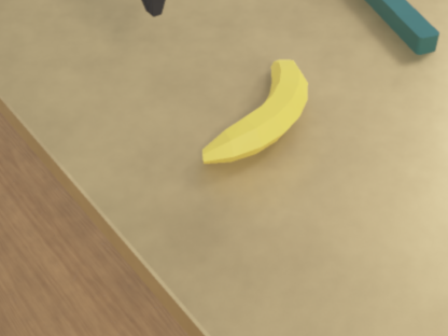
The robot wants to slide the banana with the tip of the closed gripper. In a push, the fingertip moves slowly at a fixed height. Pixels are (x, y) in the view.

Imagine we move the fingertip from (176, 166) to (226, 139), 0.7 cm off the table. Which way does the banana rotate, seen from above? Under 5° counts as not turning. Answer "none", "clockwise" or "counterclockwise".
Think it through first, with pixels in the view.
In the view, it goes mostly right.
The center of mass is at (272, 109). Projected to the push's height, it's at (271, 114).
The push's line passes through the center of mass.
Pushing right, through the center of mass, slides it with almost no turn.
Answer: none
